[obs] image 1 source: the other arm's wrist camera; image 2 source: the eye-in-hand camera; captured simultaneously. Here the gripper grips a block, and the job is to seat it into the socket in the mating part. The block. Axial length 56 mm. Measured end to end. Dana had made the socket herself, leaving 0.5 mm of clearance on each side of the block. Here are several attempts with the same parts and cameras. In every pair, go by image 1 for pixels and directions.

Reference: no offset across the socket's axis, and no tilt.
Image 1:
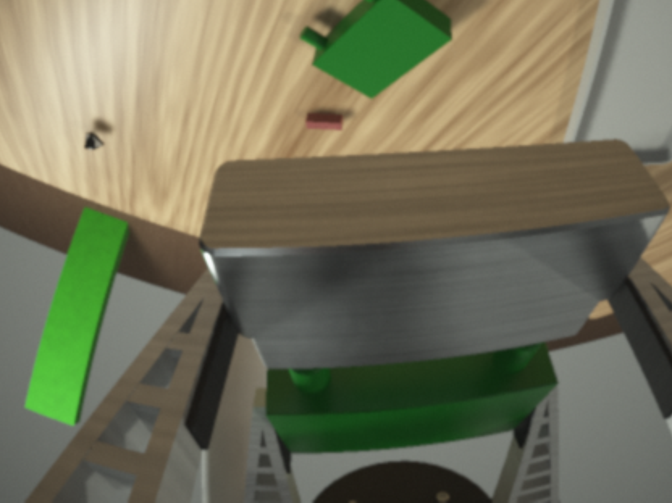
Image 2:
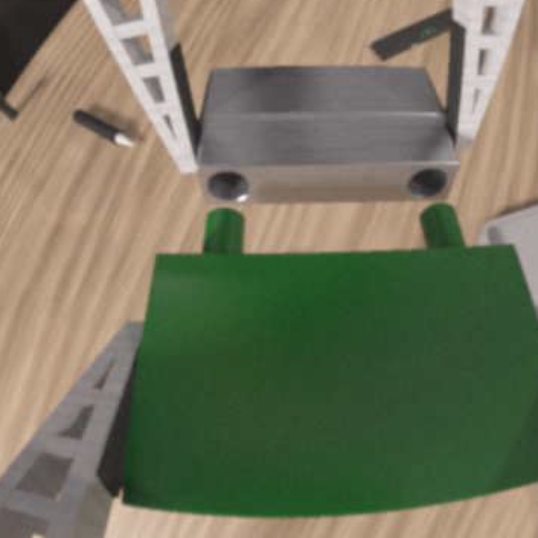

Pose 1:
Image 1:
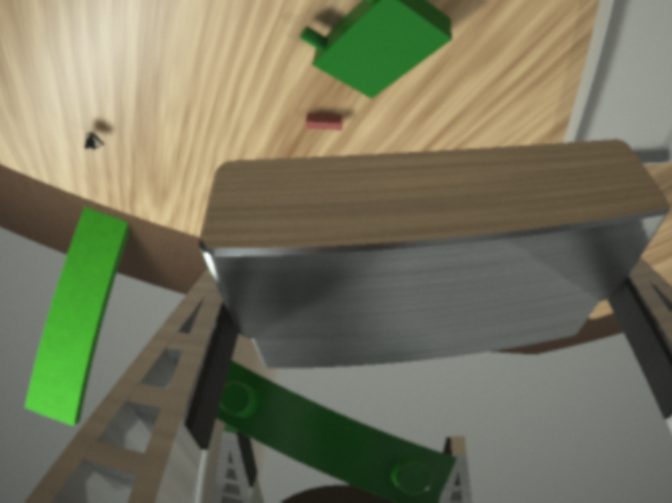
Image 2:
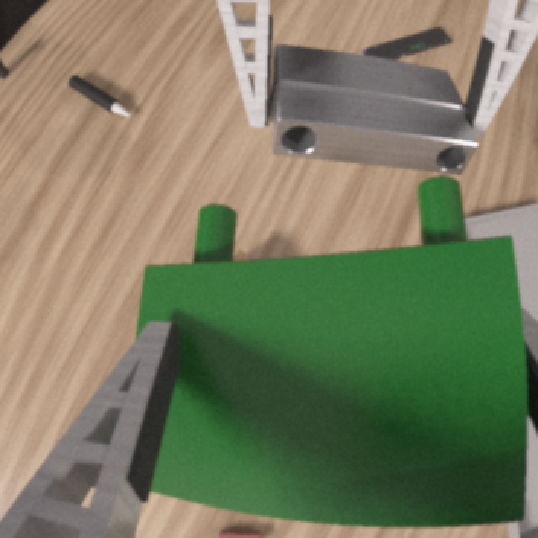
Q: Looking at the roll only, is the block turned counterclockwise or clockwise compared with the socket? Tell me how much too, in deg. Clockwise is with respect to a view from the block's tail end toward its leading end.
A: 28° counterclockwise

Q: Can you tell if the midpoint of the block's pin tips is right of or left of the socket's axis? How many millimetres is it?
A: 20 mm left

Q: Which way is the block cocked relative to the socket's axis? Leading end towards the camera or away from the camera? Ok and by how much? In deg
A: 15° towards

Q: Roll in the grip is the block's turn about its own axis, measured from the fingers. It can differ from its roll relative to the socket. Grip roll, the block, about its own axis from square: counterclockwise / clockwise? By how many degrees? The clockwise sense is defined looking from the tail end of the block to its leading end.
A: 19° counterclockwise
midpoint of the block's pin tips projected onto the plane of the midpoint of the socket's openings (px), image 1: (307, 401)

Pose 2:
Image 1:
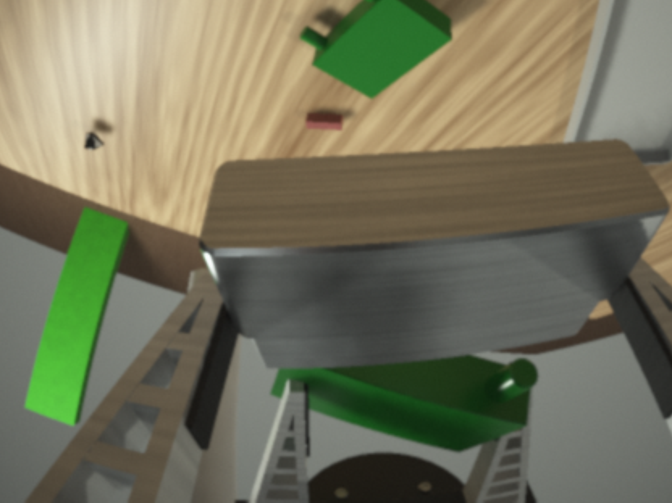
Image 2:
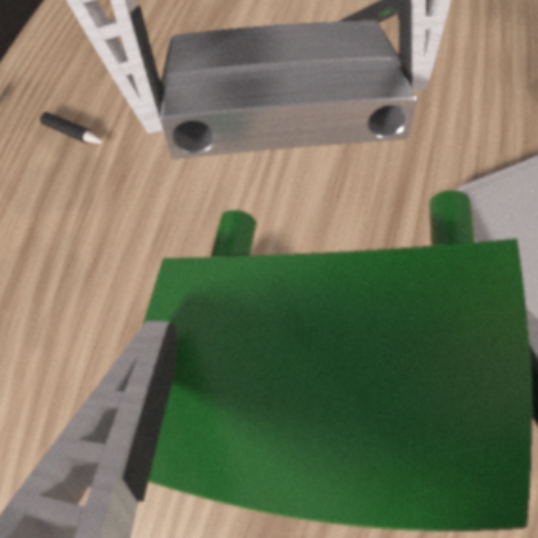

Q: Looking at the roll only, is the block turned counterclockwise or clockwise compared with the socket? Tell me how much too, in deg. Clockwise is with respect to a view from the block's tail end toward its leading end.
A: 19° counterclockwise

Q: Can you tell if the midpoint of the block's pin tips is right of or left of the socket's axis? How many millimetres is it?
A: 4 mm right

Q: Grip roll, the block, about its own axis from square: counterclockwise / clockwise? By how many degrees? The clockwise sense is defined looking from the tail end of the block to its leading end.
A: 19° counterclockwise
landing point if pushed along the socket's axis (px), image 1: (455, 303)

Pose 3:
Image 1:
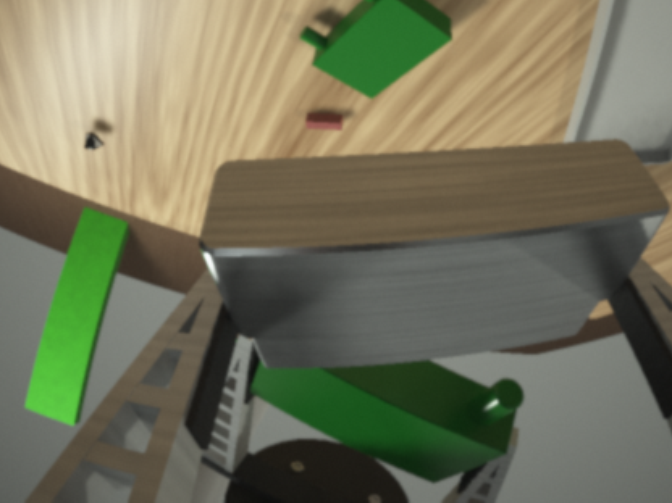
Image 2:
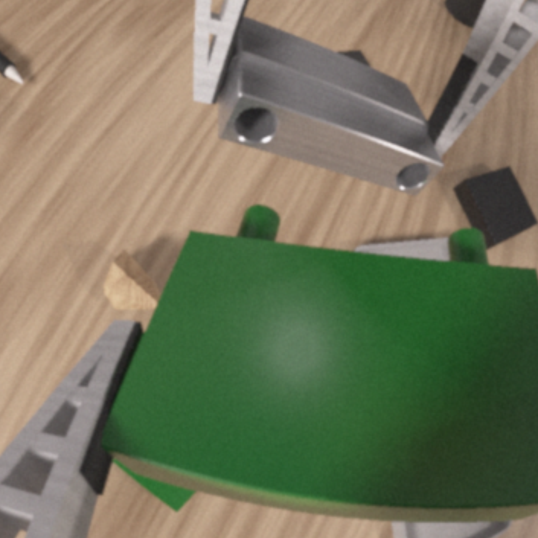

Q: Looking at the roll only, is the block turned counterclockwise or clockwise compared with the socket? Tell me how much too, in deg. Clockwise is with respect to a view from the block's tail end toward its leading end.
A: 28° counterclockwise

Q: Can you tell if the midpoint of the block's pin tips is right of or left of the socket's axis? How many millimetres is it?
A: 2 mm right

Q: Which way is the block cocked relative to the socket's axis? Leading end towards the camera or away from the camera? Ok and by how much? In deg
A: 6° away

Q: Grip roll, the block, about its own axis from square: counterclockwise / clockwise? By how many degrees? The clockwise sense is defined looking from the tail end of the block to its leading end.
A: 0°
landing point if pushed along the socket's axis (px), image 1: (437, 313)

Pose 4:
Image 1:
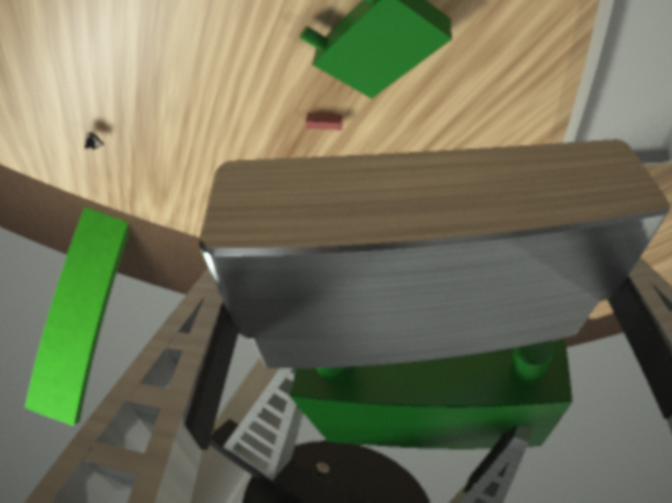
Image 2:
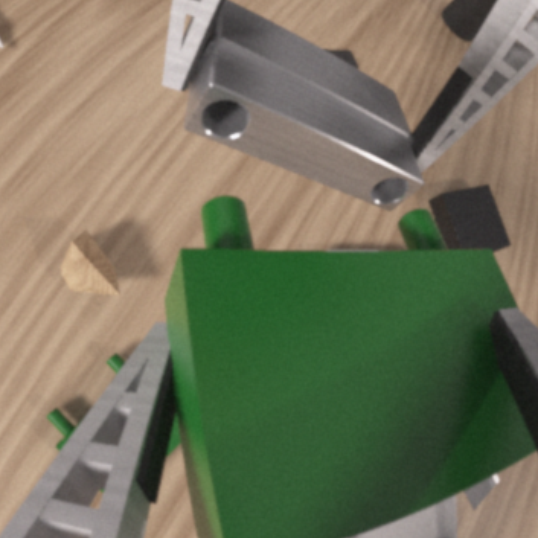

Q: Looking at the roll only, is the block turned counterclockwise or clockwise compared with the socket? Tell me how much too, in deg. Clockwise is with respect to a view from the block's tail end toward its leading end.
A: 12° counterclockwise

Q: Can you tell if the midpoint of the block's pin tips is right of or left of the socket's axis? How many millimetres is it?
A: 2 mm right

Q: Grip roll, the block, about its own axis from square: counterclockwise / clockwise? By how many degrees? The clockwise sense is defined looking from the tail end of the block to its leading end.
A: 22° clockwise
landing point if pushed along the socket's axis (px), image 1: (436, 320)
